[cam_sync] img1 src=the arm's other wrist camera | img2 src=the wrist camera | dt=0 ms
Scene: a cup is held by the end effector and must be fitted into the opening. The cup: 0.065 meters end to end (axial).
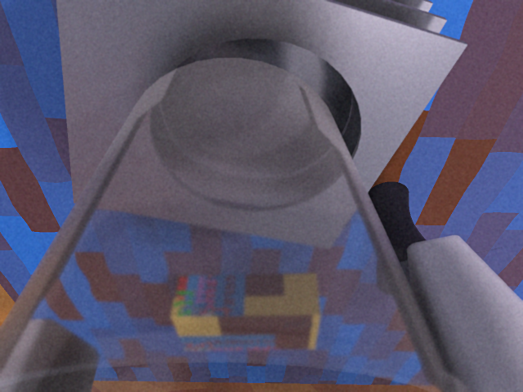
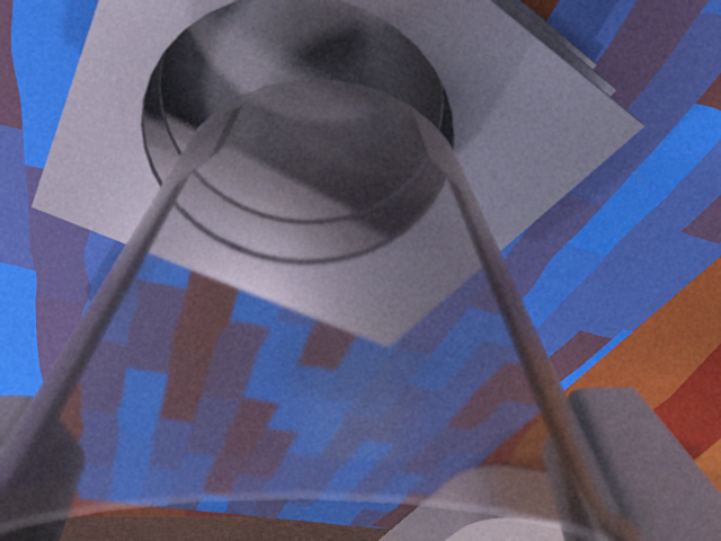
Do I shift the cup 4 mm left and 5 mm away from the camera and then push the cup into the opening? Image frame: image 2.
No. That move goes the wrong way. Shift the cup 4 mm left and 5 mm towards the camera. Then push it straight in.
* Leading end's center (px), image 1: [234, 156]
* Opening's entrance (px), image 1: [255, 141]
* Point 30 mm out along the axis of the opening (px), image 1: [254, 222]
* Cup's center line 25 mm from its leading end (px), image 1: [230, 233]
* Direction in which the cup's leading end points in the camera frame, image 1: [-0.02, -0.71, 0.70]
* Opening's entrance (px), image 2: [301, 156]
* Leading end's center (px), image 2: [322, 216]
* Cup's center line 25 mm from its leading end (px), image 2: [317, 321]
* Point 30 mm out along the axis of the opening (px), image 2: [294, 266]
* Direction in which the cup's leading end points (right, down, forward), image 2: [-0.02, -0.71, 0.70]
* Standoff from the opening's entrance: 11 mm
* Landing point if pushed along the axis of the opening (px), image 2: [323, 179]
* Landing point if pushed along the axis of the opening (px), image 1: [236, 129]

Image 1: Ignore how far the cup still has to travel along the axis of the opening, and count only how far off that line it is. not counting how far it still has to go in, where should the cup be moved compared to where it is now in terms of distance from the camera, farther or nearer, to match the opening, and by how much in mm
farther, 4 mm
